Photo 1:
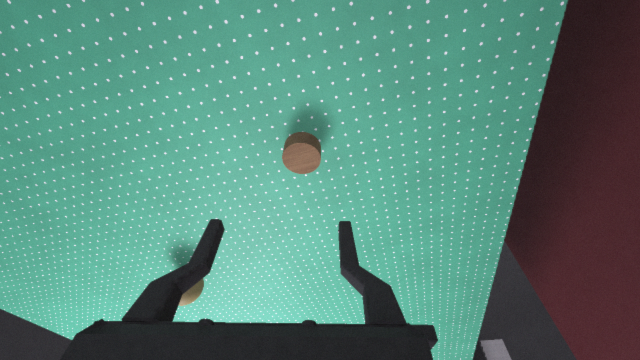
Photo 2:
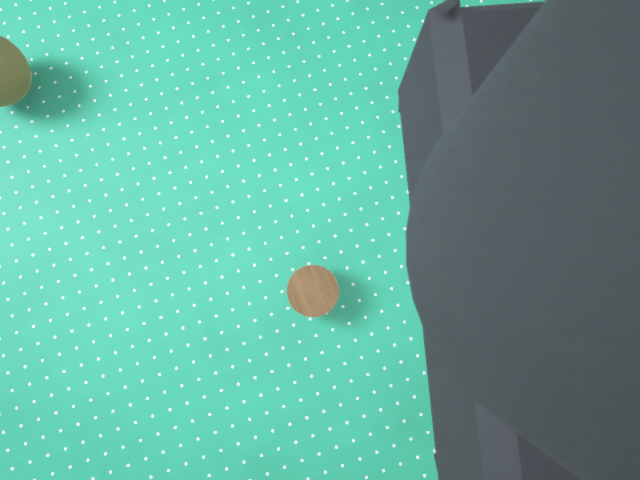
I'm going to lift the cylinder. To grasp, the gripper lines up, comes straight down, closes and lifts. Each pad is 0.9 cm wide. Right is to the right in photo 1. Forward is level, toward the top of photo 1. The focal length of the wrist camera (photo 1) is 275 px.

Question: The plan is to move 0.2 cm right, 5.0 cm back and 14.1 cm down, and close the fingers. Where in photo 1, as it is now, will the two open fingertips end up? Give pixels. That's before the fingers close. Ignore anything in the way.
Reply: (274, 149) and (332, 150)

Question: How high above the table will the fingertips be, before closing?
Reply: 1.1 cm

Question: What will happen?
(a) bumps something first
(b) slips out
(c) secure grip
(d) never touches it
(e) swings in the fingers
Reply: c
